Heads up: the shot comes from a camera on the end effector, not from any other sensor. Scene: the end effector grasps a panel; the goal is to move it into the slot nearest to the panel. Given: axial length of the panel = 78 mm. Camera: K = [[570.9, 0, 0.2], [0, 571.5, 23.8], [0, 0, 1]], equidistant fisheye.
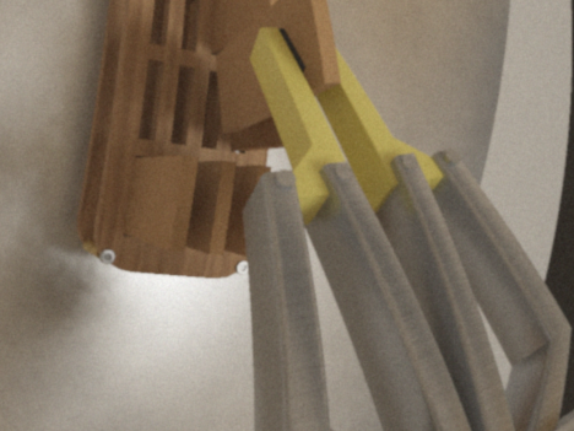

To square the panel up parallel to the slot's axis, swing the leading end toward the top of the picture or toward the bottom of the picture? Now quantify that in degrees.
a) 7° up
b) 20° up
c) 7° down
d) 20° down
a
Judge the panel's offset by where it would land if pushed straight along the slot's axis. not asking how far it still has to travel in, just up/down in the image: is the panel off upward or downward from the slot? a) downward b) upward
b
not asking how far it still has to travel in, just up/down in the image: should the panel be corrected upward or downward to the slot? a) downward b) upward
a
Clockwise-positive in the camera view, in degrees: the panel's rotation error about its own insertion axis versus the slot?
-10°
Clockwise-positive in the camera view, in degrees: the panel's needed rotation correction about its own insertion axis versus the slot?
10°
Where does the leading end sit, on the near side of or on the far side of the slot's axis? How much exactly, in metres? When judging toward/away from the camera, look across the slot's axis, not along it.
0.0007 m to the near side
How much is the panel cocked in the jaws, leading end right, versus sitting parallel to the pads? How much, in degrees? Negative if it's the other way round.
2
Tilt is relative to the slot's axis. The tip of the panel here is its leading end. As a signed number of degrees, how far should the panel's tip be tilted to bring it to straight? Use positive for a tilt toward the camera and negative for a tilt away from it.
+5°
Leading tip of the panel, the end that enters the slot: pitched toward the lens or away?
Away
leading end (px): (225,94)
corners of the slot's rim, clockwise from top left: (209,70), (224,73), (216,149), (201,147)
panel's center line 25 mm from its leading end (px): (249,78)
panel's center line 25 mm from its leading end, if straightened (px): (256,85)
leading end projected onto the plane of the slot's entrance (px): (209,99)
